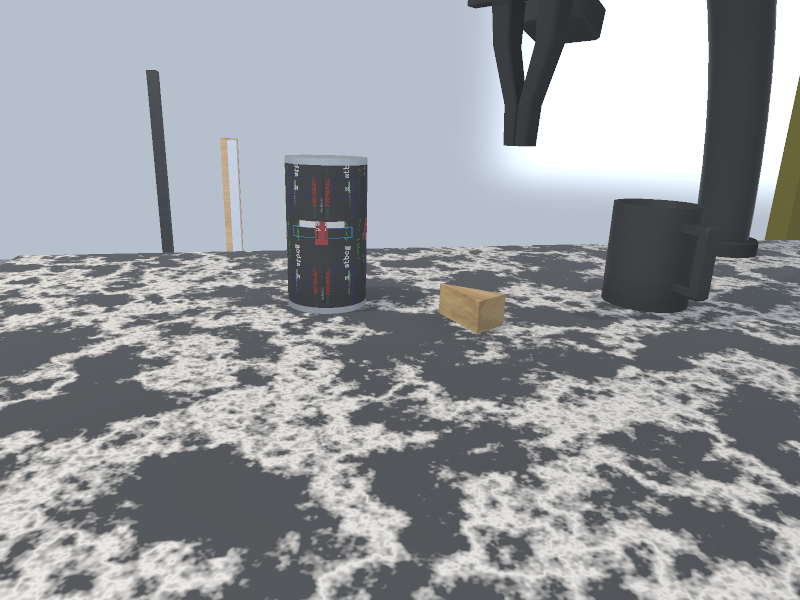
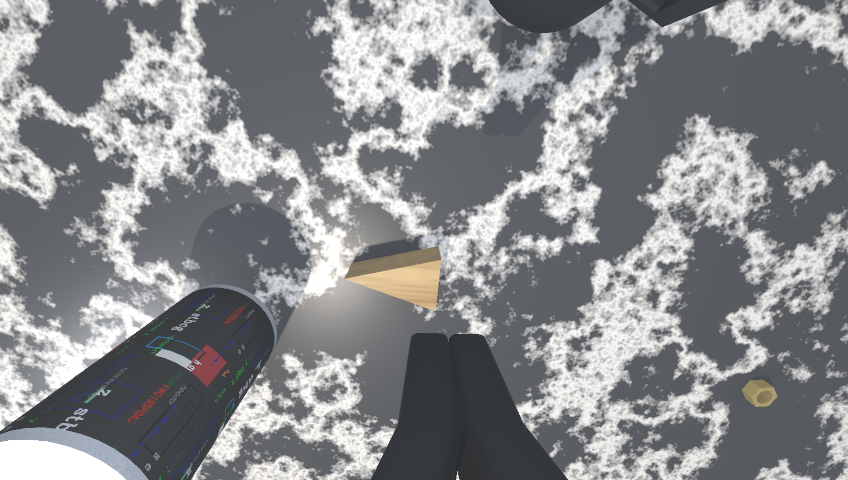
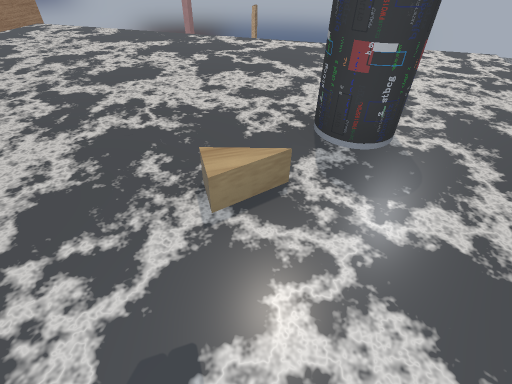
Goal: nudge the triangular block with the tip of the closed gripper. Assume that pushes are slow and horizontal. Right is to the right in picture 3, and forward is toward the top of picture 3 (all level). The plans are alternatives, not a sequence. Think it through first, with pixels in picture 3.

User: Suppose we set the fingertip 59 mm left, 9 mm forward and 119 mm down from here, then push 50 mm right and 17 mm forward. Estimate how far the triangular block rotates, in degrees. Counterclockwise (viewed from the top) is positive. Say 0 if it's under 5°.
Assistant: Center of mass: (234, 174)
Path: (117, 190) to (215, 173)
Looking along the push, its line passes 1 mm left of the center of mass.
That leaves almost no lever to turn it.
Answer: 0

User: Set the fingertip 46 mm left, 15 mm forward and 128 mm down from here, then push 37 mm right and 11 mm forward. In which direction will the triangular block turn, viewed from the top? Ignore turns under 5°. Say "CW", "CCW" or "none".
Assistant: Center of mass: (234, 174)
Path: (149, 196) to (215, 185)
The line of the push goes through the center of mass.
That leaves almost no lever to turn it.
Answer: none

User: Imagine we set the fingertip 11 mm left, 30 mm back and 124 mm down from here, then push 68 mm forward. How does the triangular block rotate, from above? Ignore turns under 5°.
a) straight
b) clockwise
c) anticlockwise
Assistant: Center of mass: (234, 174)
Path: (196, 255) to (213, 167)
Looking along the push, its line passes 14 mm left of the center of mass.
Pushing on the left turns it clockwise.
Answer: b
